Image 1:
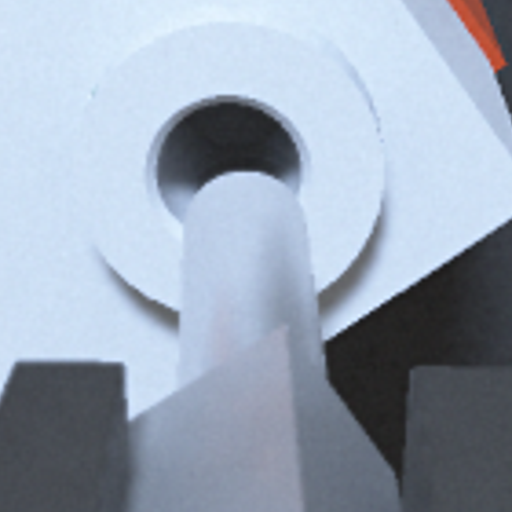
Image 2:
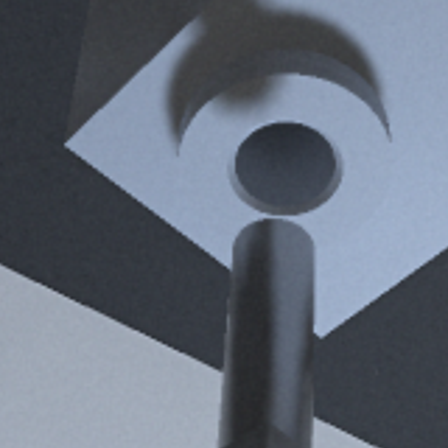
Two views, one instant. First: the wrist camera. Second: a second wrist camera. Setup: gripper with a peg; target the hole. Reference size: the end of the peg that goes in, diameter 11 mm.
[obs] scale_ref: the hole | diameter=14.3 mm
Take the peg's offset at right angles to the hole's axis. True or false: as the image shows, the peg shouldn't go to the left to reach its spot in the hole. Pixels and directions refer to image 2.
True

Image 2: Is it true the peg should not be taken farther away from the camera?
Yes

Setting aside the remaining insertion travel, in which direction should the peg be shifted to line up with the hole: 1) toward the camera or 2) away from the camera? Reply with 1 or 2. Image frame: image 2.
1

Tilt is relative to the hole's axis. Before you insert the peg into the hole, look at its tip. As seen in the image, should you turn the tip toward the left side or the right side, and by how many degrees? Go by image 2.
The left side, 2 degrees
